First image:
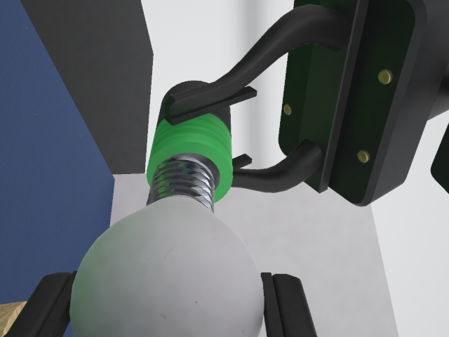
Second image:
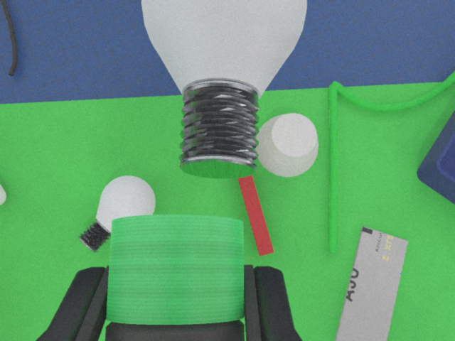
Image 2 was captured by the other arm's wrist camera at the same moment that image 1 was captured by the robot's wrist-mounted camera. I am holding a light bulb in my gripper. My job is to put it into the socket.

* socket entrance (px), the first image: [189, 177]
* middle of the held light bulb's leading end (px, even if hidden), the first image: [183, 180]
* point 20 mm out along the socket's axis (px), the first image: [185, 225]
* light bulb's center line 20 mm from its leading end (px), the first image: [177, 232]
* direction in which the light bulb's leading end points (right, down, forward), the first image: [-0.01, -0.59, 0.81]
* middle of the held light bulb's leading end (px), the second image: [218, 170]
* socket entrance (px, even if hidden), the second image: [178, 222]
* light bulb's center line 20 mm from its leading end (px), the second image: [221, 82]
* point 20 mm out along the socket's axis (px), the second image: [180, 128]
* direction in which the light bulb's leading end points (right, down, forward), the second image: [-0.03, 0.97, -0.23]
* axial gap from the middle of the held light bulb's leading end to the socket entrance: 1.1 cm
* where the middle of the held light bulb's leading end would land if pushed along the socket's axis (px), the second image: [218, 223]
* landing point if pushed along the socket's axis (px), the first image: [186, 155]
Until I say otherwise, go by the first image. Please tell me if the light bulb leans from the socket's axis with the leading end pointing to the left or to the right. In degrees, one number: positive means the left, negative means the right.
0
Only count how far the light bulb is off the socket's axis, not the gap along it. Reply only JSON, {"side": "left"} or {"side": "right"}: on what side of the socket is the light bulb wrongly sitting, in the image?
{"side": "left"}
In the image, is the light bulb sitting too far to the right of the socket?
No
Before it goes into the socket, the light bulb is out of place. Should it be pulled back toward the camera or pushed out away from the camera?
Pushed out
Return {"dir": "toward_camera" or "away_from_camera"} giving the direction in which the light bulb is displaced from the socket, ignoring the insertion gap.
{"dir": "toward_camera"}
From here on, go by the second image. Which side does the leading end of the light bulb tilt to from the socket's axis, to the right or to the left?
left
